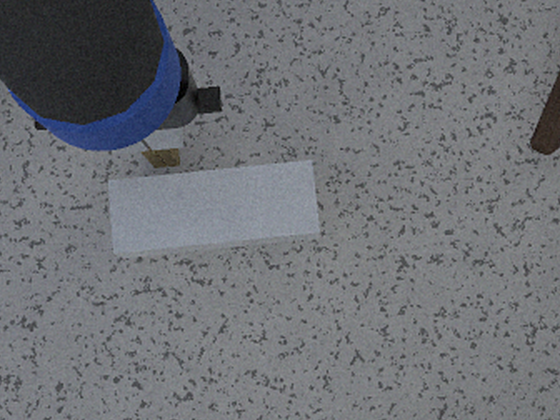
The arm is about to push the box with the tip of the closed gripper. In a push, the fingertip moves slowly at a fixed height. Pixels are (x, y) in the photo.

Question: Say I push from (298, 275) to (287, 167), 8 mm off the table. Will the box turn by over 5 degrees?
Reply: Yes.

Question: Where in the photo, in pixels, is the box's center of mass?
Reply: (216, 210)

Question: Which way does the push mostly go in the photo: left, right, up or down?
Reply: up
